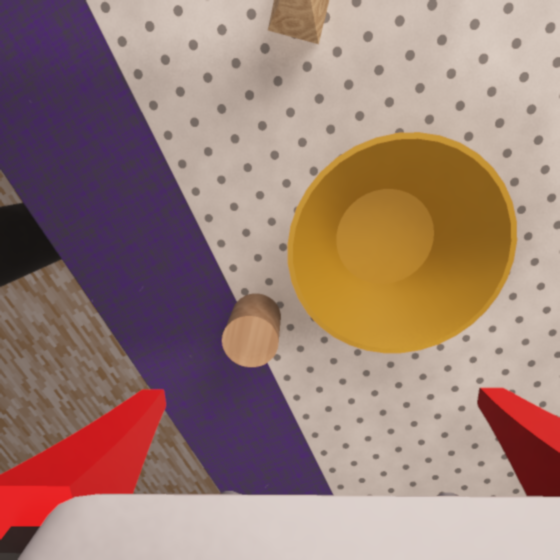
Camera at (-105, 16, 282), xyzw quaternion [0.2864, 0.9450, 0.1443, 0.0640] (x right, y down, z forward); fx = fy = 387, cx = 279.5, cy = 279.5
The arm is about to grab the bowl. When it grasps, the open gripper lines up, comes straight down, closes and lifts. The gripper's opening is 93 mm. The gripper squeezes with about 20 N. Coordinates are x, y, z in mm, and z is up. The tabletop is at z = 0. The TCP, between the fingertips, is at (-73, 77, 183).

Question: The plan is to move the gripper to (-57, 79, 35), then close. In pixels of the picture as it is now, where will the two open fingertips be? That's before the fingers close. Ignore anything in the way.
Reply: (219, 278) and (357, 276)

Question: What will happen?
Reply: It swings in the fingers, since they grip too far from its center of mass.

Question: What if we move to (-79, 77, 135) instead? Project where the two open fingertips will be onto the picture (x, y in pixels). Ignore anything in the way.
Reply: (213, 321) and (439, 317)

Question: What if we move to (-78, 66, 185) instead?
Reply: (151, 363) and (480, 360)

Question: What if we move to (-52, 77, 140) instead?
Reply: (159, 358) and (383, 356)
